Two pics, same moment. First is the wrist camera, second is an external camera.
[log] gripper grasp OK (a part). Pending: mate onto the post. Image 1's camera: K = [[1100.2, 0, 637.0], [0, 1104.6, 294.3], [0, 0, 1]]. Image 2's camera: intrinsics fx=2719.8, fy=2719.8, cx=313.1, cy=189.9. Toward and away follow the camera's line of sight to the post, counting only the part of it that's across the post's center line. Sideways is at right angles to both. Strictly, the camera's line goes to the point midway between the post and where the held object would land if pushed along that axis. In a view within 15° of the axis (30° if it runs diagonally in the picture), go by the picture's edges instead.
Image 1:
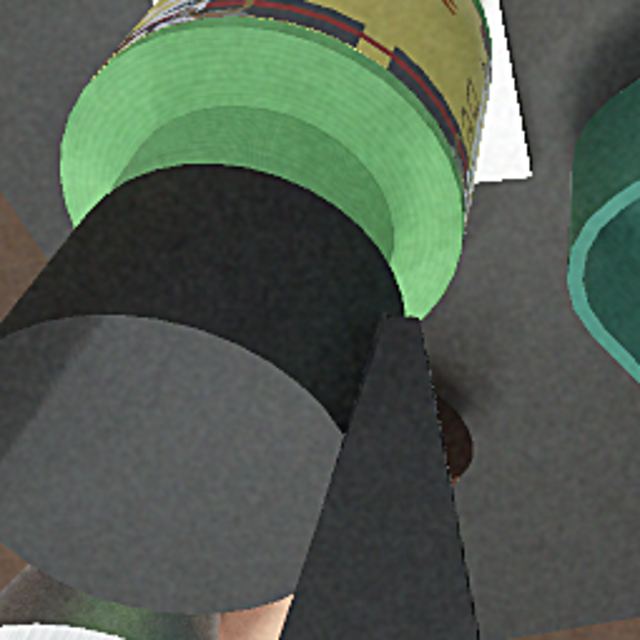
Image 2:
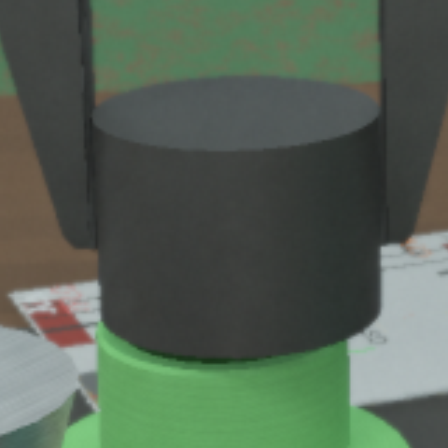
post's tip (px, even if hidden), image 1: [223, 306]
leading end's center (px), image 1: [240, 309]
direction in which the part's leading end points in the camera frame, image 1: [-0.02, -0.56, 0.83]
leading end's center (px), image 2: [241, 310]
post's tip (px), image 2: [222, 323]
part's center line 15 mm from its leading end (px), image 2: [238, 204]
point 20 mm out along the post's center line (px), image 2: [218, 182]
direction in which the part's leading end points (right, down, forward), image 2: [0.02, 0.96, 0.29]
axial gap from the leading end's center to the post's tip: 2 mm
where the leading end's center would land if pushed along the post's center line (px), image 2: [241, 321]
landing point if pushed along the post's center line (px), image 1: [244, 301]

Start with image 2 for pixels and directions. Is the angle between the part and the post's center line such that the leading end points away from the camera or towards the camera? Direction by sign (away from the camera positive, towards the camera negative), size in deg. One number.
-2

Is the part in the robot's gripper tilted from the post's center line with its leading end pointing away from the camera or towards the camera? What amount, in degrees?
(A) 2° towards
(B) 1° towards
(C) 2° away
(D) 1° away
A

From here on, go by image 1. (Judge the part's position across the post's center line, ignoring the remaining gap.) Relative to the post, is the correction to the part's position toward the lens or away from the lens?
Away from the lens

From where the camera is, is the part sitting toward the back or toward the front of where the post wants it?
front
